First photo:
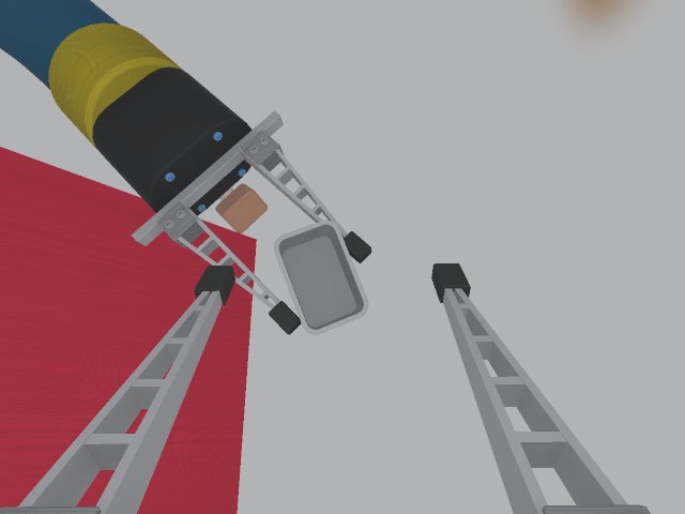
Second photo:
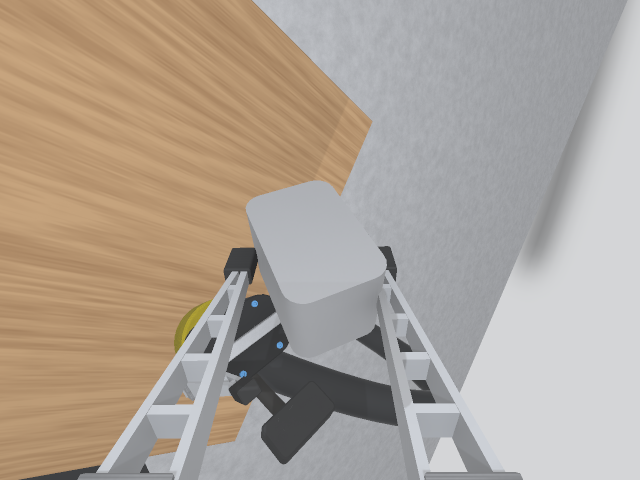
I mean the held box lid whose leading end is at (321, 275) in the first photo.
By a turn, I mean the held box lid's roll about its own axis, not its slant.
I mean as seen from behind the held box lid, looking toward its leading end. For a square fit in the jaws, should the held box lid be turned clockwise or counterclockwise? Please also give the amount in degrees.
clockwise, 23.8°
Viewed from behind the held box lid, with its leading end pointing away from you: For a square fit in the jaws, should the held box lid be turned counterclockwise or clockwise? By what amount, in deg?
clockwise, 23.8°
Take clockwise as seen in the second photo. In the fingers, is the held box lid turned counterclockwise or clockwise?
counterclockwise
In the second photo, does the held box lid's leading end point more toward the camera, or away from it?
away
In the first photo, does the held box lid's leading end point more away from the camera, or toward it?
toward
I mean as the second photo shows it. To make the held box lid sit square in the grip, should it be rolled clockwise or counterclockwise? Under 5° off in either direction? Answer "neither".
clockwise
